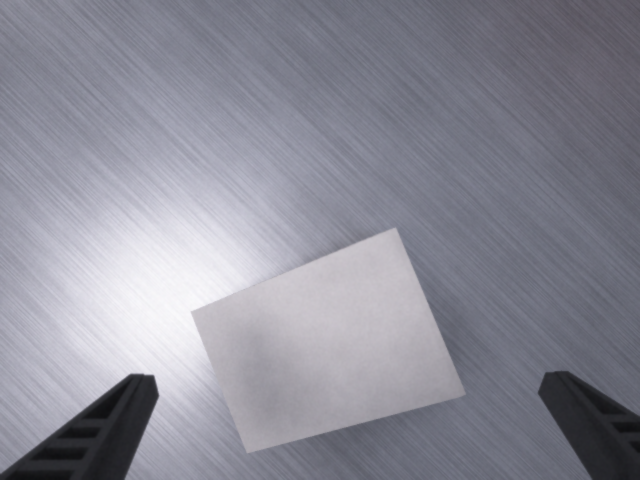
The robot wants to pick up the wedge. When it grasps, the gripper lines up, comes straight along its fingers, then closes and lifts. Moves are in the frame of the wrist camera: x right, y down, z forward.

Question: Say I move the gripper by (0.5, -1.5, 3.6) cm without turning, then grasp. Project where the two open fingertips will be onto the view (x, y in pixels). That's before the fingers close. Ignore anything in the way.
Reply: (218, 298) and (494, 298)

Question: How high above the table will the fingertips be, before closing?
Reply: 1.7 cm

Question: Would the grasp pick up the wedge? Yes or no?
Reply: No
